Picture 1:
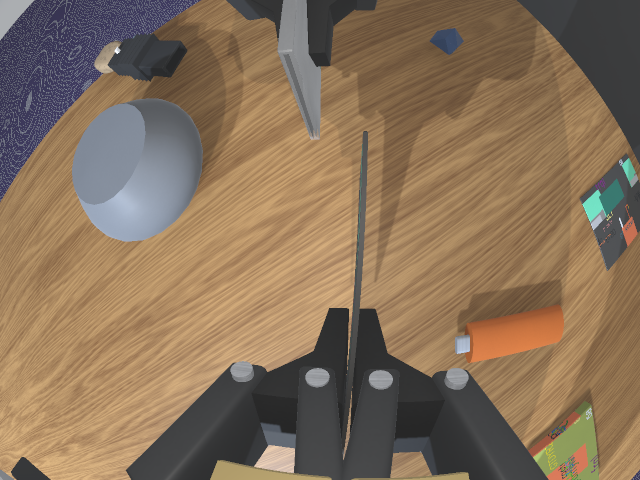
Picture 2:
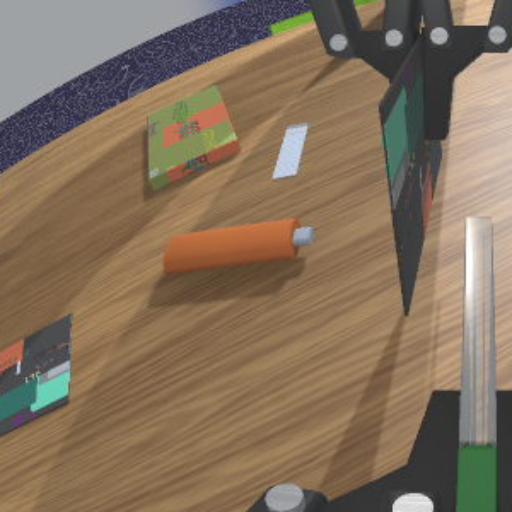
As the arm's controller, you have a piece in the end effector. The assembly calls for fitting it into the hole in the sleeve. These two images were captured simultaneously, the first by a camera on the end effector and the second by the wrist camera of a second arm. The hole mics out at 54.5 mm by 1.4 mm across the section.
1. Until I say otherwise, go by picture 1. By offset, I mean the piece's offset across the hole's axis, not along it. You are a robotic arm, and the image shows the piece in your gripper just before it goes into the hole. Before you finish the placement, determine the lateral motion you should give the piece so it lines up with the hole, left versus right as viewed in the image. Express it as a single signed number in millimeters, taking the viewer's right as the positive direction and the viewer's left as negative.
-17 mm
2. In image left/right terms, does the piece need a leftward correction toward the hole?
Yes
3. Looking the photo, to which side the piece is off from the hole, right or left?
Right
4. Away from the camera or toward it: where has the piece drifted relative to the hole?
Toward it
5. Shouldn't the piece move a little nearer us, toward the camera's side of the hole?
No
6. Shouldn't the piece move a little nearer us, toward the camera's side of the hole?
No
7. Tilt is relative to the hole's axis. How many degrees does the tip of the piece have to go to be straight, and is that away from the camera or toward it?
6°, away from the camera
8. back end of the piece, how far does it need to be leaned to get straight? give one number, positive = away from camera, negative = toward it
-6°
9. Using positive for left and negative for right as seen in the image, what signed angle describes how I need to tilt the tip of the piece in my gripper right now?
2°
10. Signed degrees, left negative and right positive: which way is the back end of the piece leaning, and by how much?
-2°
